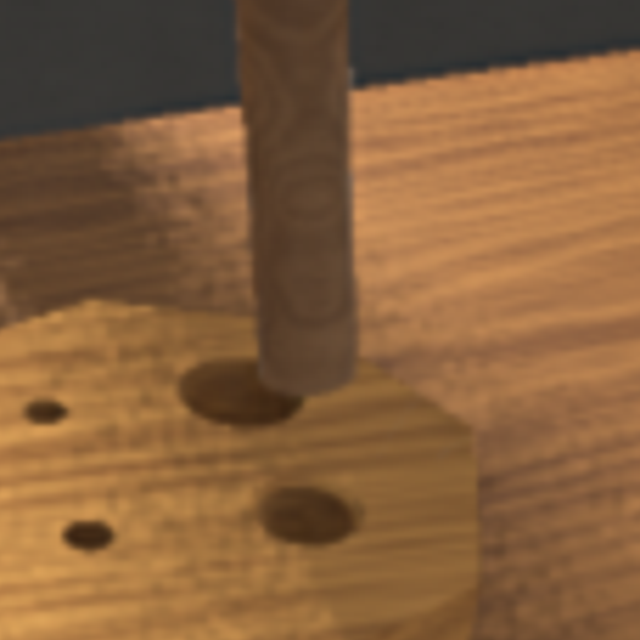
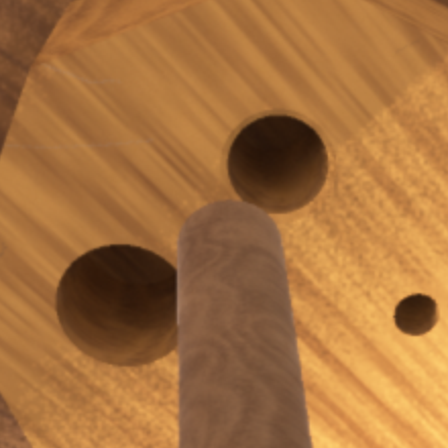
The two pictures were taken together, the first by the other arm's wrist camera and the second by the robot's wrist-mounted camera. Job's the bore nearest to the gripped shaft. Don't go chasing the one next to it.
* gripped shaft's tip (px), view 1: (308, 371)
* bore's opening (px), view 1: (306, 510)
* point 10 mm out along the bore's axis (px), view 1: (311, 466)
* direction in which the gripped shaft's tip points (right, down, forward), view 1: [0.12, 0.84, 0.53]
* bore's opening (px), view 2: (278, 168)
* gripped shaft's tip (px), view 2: (229, 247)
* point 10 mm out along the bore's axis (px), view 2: (280, 185)
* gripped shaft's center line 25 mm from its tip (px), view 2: (236, 328)
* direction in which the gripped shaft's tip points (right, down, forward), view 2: [-0.11, -0.65, 0.75]
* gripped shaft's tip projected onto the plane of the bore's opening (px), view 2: (229, 200)
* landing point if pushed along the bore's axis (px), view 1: (295, 475)
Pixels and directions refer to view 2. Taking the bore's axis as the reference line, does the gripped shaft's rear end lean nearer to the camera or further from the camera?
further
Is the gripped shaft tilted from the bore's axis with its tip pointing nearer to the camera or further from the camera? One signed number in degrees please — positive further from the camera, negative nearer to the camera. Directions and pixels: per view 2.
-8
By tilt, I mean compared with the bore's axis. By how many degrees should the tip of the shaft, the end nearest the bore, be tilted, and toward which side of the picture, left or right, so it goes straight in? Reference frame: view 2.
2° to the right
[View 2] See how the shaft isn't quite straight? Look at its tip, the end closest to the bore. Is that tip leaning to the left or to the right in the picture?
Left
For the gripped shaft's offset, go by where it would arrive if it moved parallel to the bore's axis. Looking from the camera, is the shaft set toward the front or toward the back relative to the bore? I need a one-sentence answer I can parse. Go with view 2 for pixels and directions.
It is set toward the back.
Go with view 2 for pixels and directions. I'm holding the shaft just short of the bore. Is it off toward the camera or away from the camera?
It's off away from the camera.
